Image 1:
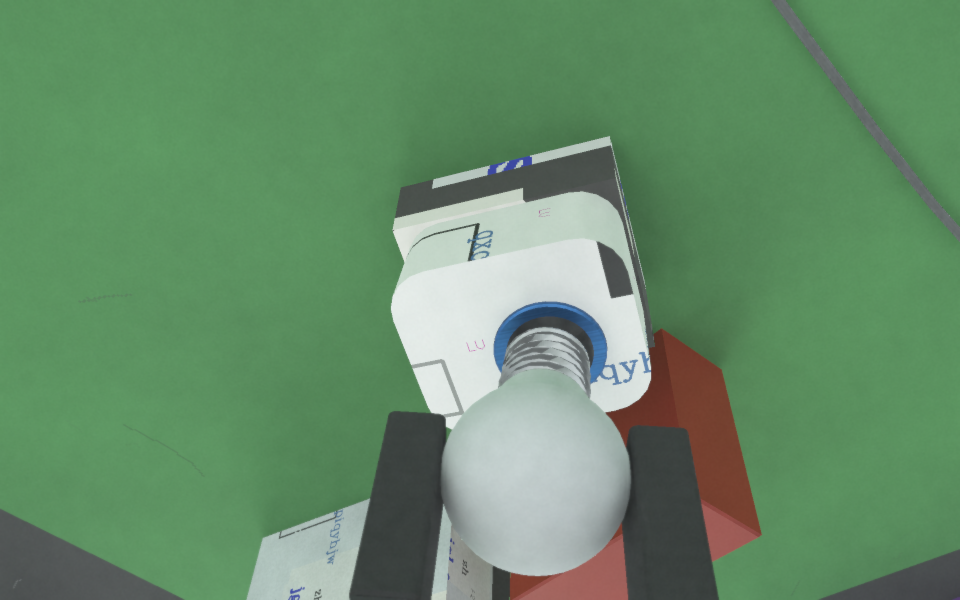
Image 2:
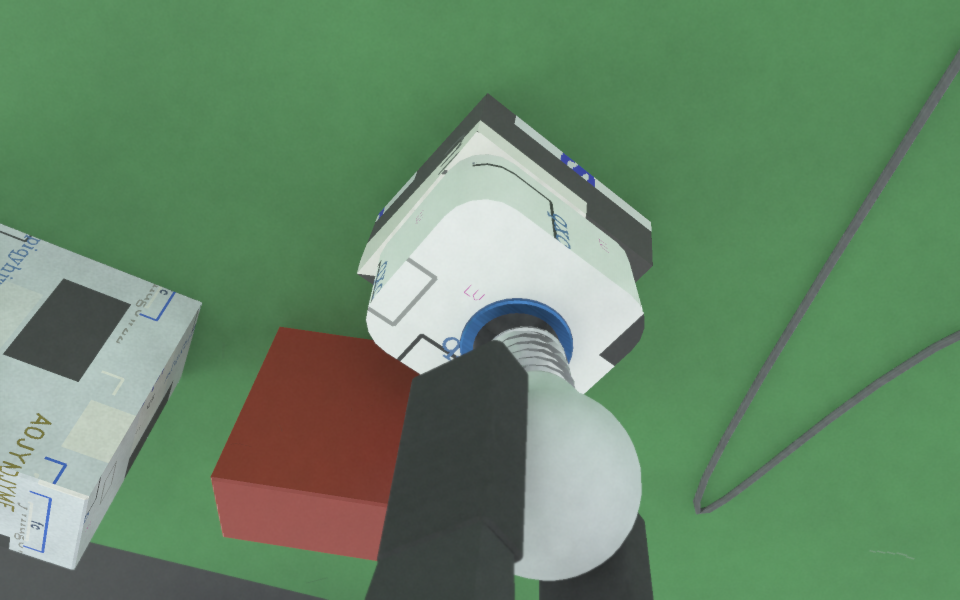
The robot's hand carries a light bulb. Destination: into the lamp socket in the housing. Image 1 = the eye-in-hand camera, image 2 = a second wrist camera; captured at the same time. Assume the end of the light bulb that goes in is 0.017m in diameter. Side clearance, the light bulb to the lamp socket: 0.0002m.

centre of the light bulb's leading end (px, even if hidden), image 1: (547, 363)
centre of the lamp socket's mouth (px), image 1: (549, 353)
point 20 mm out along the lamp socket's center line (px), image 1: (547, 416)
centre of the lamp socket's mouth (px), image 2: (516, 349)
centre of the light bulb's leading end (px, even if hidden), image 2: (523, 362)
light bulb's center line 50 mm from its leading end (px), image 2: (557, 546)
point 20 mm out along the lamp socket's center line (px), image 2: (519, 414)
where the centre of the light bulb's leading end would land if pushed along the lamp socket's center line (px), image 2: (522, 344)
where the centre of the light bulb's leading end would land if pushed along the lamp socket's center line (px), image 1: (547, 346)
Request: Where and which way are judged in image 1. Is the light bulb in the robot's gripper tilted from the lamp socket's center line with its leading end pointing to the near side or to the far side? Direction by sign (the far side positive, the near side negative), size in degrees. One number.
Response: 6
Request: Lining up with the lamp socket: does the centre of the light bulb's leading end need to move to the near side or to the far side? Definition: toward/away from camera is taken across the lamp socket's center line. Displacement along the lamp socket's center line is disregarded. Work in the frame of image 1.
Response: far side
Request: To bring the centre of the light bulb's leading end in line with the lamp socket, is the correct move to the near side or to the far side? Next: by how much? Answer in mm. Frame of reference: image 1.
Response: far side, 1.7 mm
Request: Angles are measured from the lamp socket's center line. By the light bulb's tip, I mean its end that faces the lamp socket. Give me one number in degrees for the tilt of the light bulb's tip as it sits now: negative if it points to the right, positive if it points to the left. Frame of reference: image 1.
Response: -2°
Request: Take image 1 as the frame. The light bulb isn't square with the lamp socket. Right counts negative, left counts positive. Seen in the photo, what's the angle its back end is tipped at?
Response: 2°
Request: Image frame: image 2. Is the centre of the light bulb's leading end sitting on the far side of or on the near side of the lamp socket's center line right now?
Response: near side
